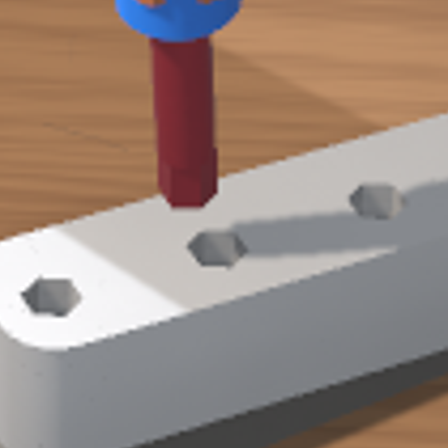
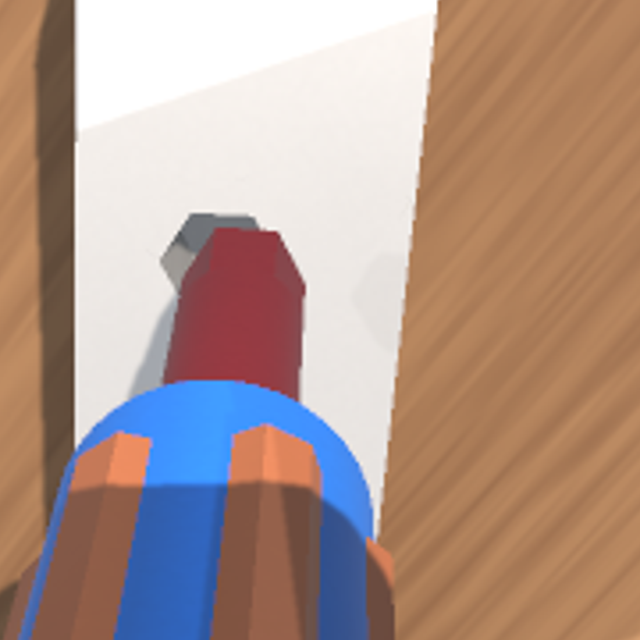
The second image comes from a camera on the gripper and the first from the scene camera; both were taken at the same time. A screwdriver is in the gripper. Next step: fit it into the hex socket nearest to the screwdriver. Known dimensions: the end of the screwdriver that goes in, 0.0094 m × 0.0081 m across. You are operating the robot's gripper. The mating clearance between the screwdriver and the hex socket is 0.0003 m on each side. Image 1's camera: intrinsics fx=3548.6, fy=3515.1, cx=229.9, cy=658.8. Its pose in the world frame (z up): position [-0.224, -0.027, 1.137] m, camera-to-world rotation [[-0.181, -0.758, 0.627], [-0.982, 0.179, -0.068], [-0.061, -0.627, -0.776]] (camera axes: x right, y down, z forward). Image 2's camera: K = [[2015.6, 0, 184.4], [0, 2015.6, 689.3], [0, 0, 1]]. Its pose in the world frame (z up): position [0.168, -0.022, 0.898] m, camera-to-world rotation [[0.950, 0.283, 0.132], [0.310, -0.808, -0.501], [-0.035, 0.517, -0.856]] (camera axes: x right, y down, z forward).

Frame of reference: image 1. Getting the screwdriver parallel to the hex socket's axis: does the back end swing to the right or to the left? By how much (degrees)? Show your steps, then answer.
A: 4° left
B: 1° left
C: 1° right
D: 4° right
Tip at (188, 193)
30 mm back along its center line: (181, 52)
If it were straight, that would be at (195, 43)
The difference has a component of 13.2 px to the left
At about 6.62 px/mm, that's 13.2 / 6.62 = 2.0 mm
Its back end leans asin(2.0 / 30) = 4° that way, so its tip points to the right
Final answer: D
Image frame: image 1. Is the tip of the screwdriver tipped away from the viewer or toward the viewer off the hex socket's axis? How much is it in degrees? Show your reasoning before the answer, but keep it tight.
Tip at (188, 193)
30 mm back along its center line: (181, 52)
If it were straight, that would be at (195, 43)
The difference has a component of 8.9 px toward the viewer
At about 4.12 px/mm, that's 8.9 / 4.12 = 2.2 mm
Its back end leans asin(2.2 / 30) = 4° that way, so its tip points away from the viewer
Final answer: away, 4°
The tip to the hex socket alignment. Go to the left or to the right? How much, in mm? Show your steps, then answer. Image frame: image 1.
Tip at (188, 193), hex socket at (217, 248)
Gap along the axis ≈ 11.6 mm
Pushed straight in, it lands at (186, 248)
Its miss has a component of 31.0 px to the left
Scale that way ≈ 6.24 px/mm
Offset = 31.0 / 6.24 = 5.0 mm
Final answer: right, 5.0 mm
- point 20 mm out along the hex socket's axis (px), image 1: (222, 152)
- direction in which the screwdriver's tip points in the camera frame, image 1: [0.03, 0.61, 0.79]
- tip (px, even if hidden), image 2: (244, 277)
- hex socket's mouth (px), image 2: (219, 264)
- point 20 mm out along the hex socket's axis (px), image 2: (212, 383)
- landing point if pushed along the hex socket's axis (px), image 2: (246, 213)
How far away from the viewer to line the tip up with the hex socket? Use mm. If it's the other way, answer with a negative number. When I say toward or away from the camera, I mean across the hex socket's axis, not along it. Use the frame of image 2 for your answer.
4.6
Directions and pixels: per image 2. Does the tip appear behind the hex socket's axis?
no
